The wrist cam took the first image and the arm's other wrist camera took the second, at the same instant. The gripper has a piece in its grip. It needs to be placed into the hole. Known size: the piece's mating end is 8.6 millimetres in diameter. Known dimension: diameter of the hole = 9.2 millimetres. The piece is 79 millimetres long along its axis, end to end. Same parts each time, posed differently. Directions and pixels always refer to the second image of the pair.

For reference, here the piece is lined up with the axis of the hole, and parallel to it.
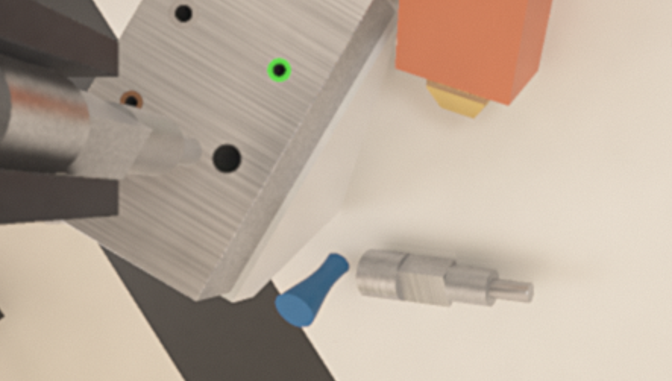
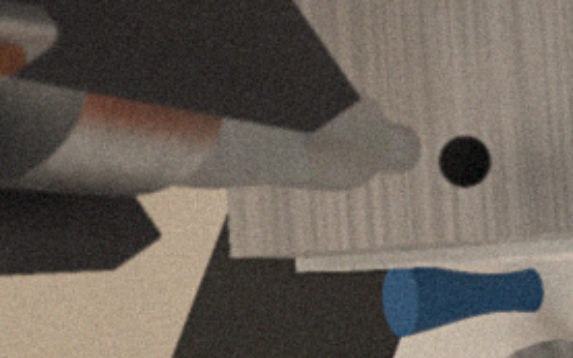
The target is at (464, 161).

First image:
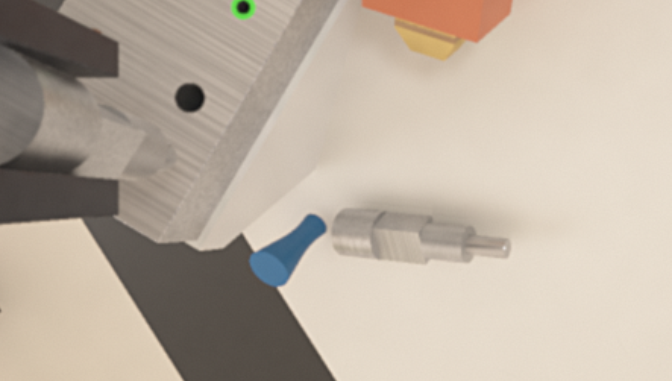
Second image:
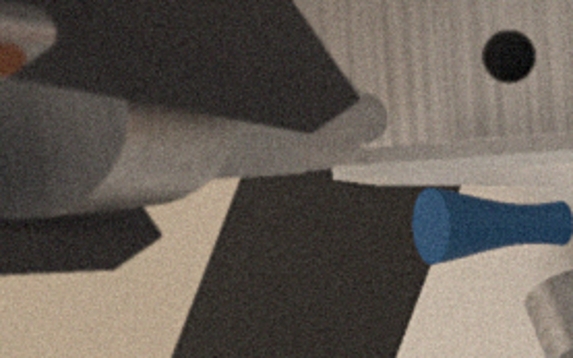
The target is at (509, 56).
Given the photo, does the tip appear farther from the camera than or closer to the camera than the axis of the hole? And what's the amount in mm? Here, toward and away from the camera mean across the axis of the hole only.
farther, 10.7 mm
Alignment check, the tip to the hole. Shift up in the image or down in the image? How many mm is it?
up, 17.7 mm

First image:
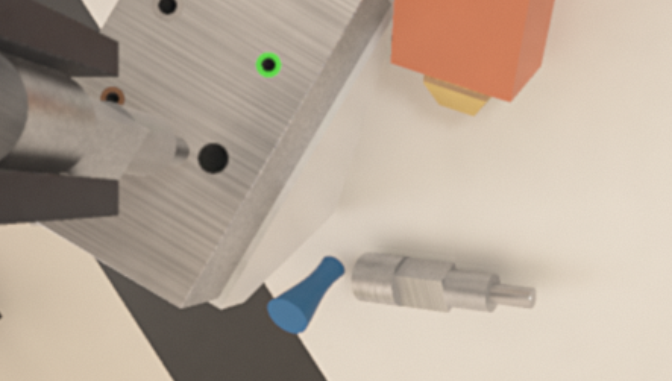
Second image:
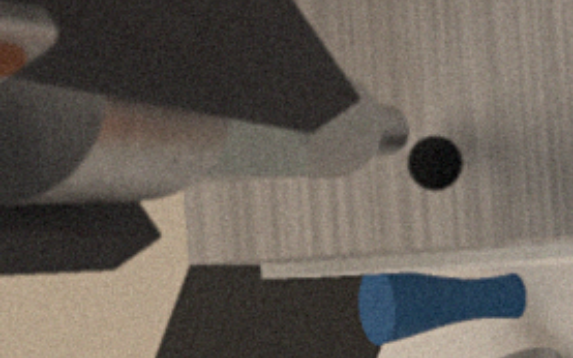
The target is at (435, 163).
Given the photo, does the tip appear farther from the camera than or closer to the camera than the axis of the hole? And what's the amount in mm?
farther, 2.6 mm
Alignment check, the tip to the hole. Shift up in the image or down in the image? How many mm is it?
down, 3.9 mm

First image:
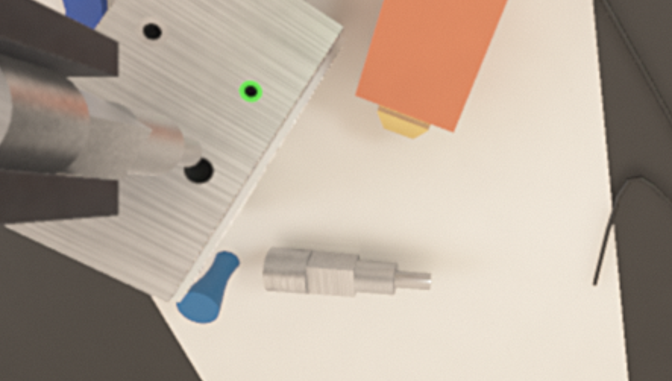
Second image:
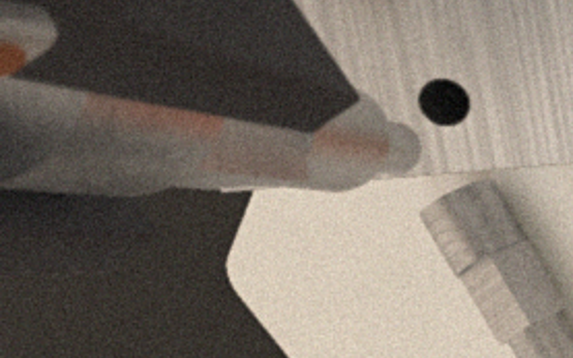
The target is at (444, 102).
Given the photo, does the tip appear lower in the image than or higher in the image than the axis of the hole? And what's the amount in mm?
higher, 1.3 mm
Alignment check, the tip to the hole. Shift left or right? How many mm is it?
left, 3.6 mm
